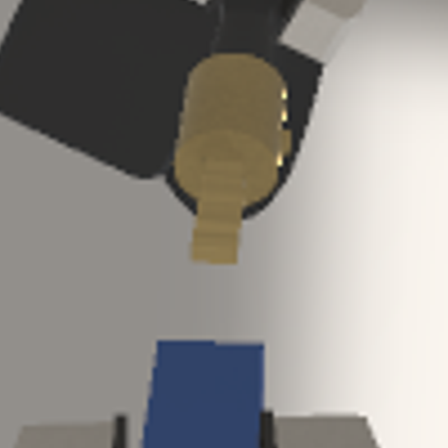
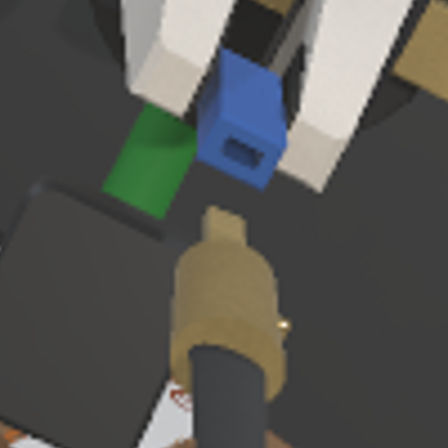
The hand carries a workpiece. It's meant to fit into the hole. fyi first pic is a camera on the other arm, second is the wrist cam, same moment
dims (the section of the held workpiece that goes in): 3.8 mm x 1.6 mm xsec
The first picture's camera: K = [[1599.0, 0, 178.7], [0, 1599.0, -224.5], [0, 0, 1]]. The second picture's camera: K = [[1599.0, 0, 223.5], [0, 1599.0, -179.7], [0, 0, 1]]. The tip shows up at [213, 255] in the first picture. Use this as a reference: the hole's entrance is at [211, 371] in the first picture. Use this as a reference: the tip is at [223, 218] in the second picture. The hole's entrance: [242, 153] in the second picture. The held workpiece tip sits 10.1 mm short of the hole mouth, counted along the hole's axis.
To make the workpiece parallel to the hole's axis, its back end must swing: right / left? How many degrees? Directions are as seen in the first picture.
Left, 1 deg
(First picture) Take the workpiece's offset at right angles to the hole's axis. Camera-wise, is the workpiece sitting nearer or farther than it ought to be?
nearer
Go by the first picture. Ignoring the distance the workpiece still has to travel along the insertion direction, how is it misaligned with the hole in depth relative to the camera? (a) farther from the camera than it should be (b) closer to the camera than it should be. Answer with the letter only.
b
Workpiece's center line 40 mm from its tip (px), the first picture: [243, 38]
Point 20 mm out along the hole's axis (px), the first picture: [226, 228]
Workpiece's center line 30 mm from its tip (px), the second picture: [227, 374]
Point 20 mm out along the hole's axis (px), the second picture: [245, 230]
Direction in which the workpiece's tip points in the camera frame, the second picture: [-0.01, -0.17, 0.98]
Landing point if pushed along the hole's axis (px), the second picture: [223, 180]
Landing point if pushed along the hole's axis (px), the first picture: [205, 330]
